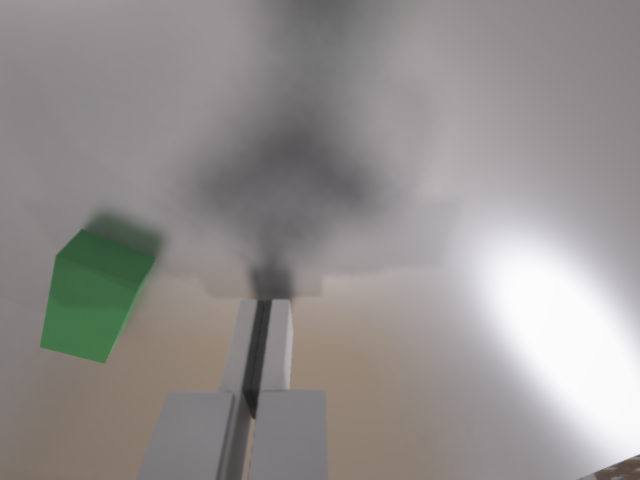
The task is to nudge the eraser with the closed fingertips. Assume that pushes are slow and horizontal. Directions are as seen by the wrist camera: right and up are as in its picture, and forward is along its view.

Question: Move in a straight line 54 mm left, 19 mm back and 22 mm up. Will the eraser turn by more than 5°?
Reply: Yes
